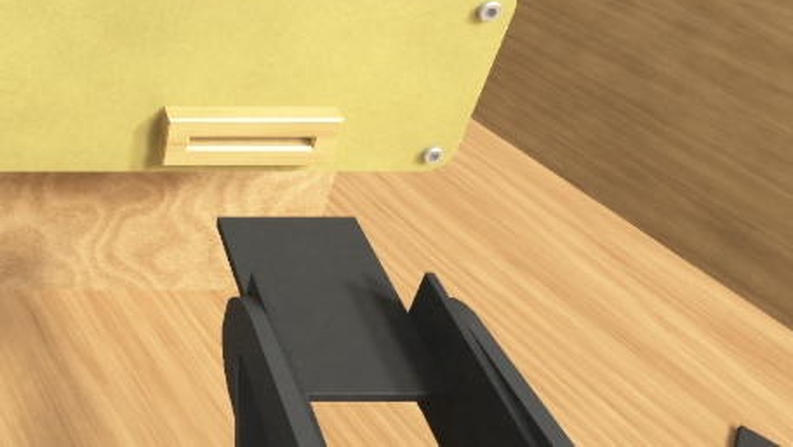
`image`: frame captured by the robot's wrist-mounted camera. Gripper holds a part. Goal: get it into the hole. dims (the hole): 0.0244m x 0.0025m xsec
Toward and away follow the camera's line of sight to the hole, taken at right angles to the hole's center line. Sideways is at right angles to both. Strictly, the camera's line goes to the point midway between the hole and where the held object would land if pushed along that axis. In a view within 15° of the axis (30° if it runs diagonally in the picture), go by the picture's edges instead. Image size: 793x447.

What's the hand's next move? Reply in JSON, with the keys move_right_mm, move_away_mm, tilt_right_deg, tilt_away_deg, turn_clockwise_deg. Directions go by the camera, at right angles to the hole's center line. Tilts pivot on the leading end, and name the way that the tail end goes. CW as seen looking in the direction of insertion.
{"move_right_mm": 0.0, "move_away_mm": 0.0, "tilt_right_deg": 0, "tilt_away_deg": 0, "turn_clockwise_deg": 0}
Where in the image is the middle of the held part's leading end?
(284, 219)
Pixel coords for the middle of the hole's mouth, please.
(251, 143)
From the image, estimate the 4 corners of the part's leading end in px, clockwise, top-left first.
(217, 215), (354, 215), (351, 223), (215, 223)
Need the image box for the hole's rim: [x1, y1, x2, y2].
[188, 139, 313, 148]
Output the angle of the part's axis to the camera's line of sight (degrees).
51 degrees
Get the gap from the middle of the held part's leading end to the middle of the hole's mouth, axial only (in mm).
19.4 mm
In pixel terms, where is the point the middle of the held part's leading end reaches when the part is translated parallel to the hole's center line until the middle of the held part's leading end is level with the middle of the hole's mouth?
(251, 143)
